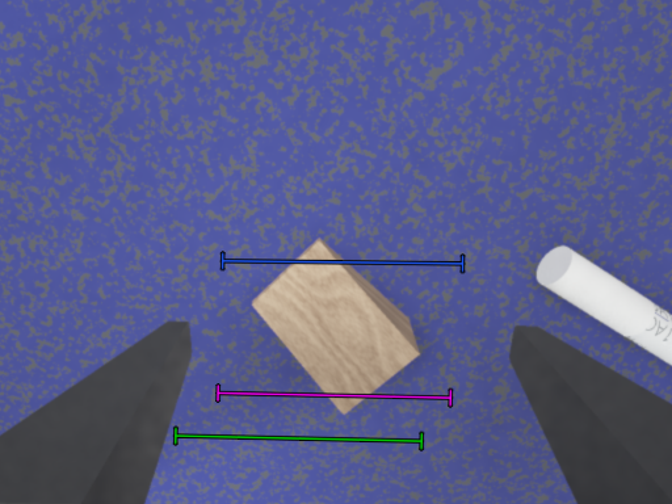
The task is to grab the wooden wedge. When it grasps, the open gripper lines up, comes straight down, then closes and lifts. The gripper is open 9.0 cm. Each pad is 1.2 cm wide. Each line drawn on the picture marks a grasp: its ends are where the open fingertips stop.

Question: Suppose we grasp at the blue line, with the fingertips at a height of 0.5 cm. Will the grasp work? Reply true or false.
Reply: false
